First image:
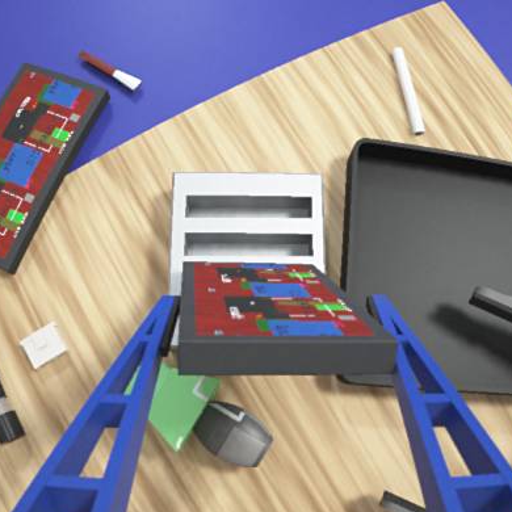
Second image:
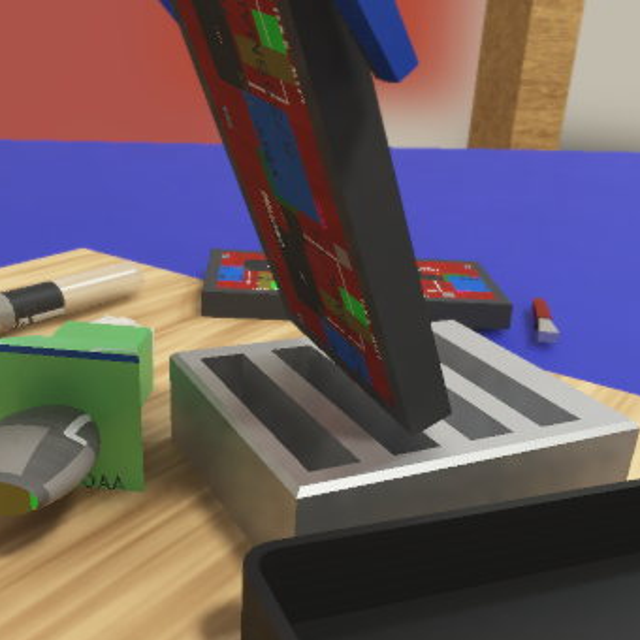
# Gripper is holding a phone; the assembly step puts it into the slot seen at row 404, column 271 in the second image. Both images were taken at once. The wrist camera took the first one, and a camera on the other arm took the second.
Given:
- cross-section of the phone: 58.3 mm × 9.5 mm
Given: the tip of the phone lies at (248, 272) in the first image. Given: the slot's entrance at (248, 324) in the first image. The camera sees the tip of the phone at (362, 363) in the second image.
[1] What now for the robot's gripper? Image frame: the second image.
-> Tilt the phone's top 19 degrees to the right and 16 degrees further from the camera, pivoting on its tip. Shift the phone 19.5 mm to the left and 10.9 mm nearer to the camera. Then push it straight in.
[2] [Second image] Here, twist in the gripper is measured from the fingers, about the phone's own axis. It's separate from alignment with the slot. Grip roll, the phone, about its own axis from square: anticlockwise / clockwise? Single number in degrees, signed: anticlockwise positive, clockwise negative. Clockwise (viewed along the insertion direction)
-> -3
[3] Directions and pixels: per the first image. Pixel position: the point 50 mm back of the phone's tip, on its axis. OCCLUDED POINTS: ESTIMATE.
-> (261, 300)
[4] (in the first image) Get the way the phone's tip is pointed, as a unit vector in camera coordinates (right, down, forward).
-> [-0.13, -0.27, 0.95]
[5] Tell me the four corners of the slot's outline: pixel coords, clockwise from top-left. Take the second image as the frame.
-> (199, 358), (243, 353), (361, 461), (308, 472)
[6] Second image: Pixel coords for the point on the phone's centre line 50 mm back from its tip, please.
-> (297, 158)
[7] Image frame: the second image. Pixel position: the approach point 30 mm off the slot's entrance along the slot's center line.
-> (276, 269)
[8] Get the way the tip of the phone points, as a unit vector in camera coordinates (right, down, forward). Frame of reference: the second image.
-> [0.27, 0.70, 0.66]
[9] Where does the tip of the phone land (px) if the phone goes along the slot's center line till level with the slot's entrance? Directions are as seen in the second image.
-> (359, 390)
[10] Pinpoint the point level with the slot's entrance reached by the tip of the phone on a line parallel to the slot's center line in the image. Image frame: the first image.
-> (247, 275)
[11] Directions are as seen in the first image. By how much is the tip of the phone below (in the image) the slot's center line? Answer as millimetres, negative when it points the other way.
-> -22.4
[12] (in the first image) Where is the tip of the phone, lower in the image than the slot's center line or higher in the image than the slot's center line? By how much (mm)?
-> Higher, 22.4 mm
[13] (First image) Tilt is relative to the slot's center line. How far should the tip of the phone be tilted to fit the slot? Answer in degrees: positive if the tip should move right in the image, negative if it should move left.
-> +5°
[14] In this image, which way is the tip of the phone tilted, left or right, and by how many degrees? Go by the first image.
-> Left, 5 degrees
